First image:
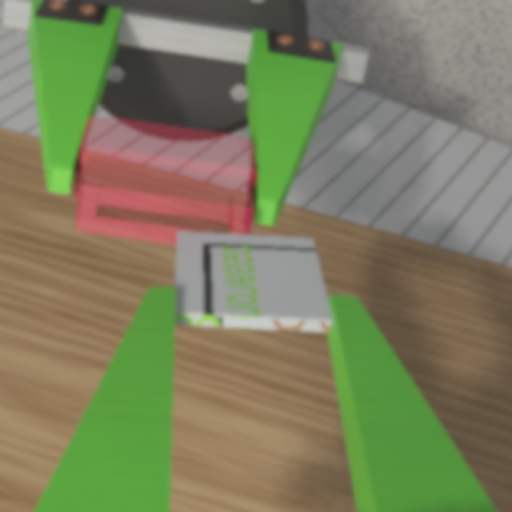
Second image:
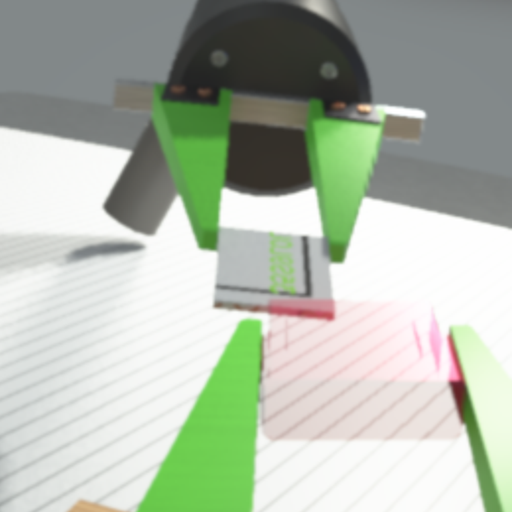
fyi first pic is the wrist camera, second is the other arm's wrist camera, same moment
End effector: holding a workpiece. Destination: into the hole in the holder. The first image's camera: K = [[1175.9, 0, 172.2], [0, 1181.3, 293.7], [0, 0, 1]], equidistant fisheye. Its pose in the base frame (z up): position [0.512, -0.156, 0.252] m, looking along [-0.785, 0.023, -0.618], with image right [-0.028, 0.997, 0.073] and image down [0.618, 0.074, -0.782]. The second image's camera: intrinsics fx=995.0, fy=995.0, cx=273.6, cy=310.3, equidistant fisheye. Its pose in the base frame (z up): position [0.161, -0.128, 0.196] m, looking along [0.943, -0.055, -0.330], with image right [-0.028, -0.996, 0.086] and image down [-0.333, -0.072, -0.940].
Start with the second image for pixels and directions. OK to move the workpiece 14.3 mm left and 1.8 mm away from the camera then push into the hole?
No. That move goes the wrong way. Tilt the workpiece's rear end 3° away from the camera, pivoting on its leading end. Turn it 6° clockwise, as seen from its rear end. Move the workpiece 14.3 mm right and 1.8 mm away from the camera. Then slide it straight in.
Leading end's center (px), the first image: [244, 239]
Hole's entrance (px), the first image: [164, 219]
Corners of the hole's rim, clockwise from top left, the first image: [97, 204], [232, 223], [230, 235], [95, 216]
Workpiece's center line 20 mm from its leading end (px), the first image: [250, 288]
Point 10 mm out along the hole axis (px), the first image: [162, 245]
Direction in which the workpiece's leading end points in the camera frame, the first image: [0.01, -0.43, 0.90]
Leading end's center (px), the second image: [274, 311]
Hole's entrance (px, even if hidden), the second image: [349, 321]
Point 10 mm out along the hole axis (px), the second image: [345, 296]
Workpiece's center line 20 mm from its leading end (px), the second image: [273, 261]
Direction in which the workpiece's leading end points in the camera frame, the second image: [0.01, 0.53, -0.85]
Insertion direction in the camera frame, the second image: [0.01, 0.48, -0.88]
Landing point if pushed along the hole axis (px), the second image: [274, 320]
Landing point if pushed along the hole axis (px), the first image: [244, 230]

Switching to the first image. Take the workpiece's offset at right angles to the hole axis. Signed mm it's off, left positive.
-14.2 mm

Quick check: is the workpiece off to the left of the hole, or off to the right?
It's off to the right.
